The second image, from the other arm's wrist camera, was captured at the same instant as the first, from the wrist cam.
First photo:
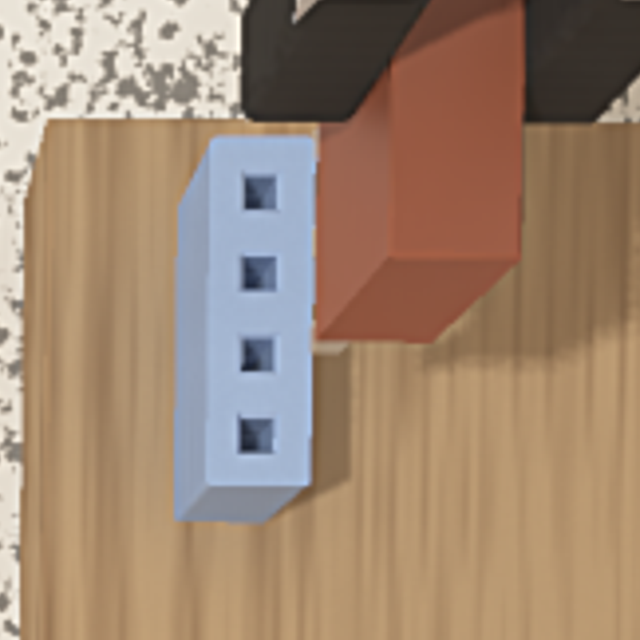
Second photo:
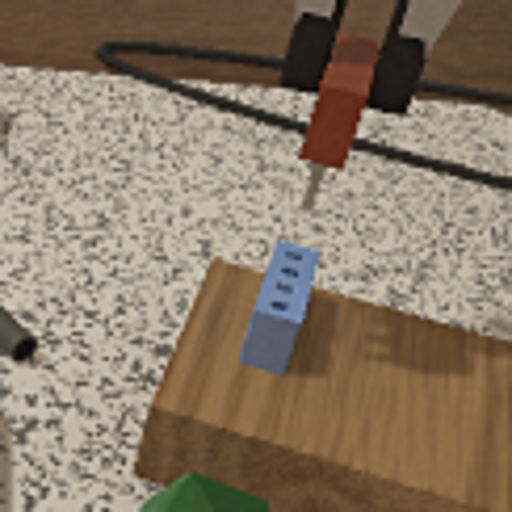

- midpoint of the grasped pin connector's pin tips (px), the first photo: [327, 195]
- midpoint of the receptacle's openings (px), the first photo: [260, 311]
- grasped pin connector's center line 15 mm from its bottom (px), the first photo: [394, 100]
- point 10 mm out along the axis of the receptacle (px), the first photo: [291, 269]
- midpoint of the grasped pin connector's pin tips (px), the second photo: [314, 183]
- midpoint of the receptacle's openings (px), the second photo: [288, 279]
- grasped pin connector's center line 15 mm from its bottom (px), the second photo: [335, 117]
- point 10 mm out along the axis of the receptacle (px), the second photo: [301, 240]
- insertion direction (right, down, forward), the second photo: [-0.13, 0.79, 0.60]
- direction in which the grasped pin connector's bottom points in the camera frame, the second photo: [-0.13, 0.79, 0.60]
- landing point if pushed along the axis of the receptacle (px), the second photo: [284, 276]
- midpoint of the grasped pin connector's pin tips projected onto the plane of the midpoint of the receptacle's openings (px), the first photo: [250, 305]

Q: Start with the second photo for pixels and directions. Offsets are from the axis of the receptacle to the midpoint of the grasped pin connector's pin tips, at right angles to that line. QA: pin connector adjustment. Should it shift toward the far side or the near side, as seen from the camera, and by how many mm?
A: Near side, 0.6 mm

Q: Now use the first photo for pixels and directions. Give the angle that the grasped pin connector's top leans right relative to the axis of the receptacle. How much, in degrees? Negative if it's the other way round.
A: 0
